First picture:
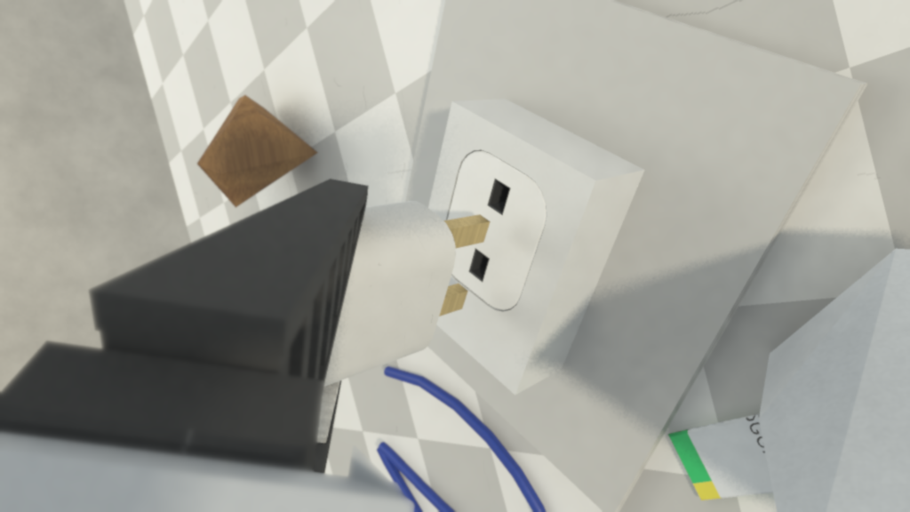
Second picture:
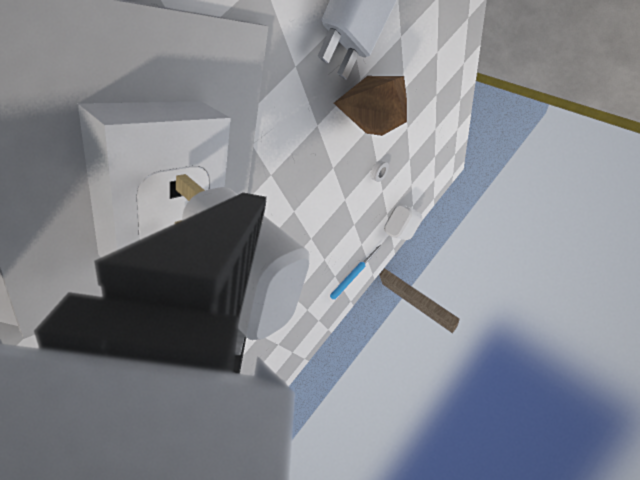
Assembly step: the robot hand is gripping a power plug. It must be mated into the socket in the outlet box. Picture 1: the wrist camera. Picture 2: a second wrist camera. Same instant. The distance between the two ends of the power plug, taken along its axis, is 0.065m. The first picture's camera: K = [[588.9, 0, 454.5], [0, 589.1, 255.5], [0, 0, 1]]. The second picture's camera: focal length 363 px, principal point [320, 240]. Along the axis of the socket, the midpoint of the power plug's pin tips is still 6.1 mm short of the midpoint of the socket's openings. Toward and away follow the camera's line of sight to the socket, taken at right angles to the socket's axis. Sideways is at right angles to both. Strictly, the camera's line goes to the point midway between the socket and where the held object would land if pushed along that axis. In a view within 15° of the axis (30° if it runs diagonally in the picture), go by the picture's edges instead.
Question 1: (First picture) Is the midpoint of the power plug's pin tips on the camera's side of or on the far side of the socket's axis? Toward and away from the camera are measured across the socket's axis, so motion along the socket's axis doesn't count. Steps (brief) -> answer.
The first picture: leading end at [472, 262], socket at [488, 232]
The second picture: leading end at [179, 204], socket at [175, 211]
Let g be the gap along the axis, d the offset away from the first picture's camera, and s the offset downward in the first picture
s ≈ 6.9 mm
In the first picture it looks 6.5 mm out along the axis: 0.71 g + 0.71 d - 0.02 s = 6.5
In the second picture it looks -3.0 mm across the axis (down is positive): -1.0 d + 0.04 s = -3.0
Solving: g = 6.1 mm, d = 3.3 mm
Final answer: far side
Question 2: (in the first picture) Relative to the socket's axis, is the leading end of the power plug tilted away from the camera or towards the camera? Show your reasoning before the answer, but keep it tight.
Leading end at [472, 262]
30 mm back along its center line: [385, 285]
If it were straight, that would be at [384, 289]
The difference has a component of 2.1 px towards the camera
At about 2.35 px/mm, that's 2.1 / 2.35 = 0.9 mm
Its back end leans asin(0.9 / 30) = 2° that way, so its leading end points away from the camera
Final answer: away
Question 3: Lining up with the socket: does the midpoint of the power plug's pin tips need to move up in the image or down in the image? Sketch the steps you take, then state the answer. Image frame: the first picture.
Leading end at [472, 262], socket at [488, 232]
Gap along the axis ≈ 6.1 mm
Pushed straight in, it lands at [487, 258]
Its miss has a component of 24.7 px down in the image
Scale that way ≈ 3.59 px/mm
Offset = 24.7 / 3.59 = 6.9 mm
Final answer: up
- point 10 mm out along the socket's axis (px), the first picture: [462, 239]
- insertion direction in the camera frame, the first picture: [0.72, -0.21, 0.66]
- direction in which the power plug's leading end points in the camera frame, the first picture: [0.71, -0.17, 0.68]
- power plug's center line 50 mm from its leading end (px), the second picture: [255, 274]
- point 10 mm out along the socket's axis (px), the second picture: [188, 222]
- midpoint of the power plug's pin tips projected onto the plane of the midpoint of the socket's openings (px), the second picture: [171, 197]
